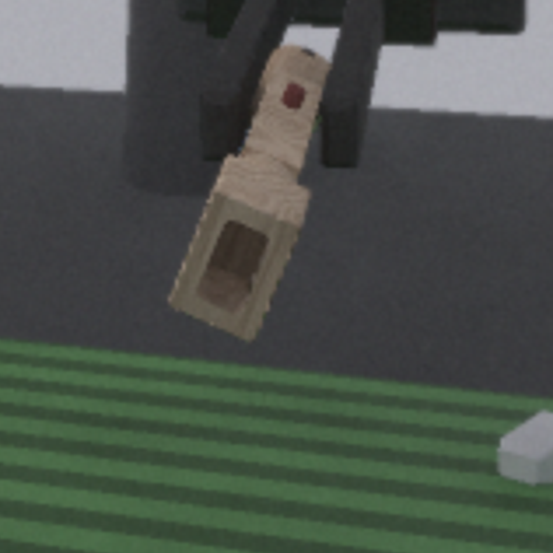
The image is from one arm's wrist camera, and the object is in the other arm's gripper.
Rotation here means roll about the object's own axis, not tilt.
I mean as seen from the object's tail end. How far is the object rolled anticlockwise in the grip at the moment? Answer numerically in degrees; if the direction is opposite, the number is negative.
21.9

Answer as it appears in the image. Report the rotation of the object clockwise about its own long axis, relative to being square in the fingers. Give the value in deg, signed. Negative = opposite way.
21.9
